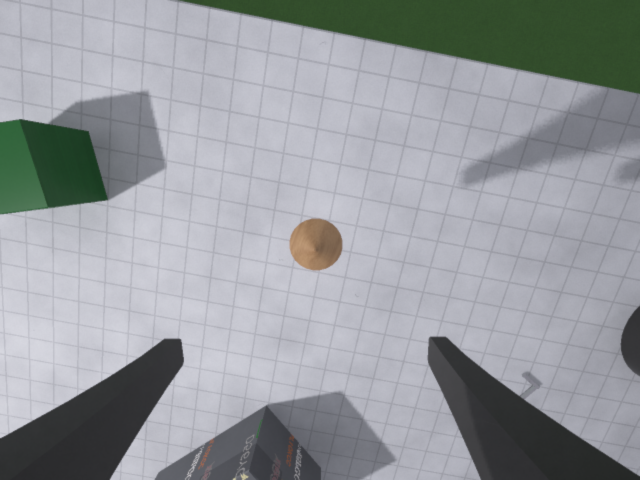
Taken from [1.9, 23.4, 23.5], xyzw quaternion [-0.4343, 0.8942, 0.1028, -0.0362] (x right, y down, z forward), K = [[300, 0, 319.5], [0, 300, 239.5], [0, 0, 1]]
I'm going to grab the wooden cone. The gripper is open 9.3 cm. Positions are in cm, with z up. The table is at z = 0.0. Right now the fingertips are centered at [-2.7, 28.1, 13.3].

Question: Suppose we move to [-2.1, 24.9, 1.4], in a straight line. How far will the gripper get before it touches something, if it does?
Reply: All the way

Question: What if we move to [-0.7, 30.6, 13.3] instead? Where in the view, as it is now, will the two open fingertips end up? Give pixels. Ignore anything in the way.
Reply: [100, 348] and [342, 347]

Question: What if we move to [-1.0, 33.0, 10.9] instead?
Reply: [109, 352] and [303, 350]
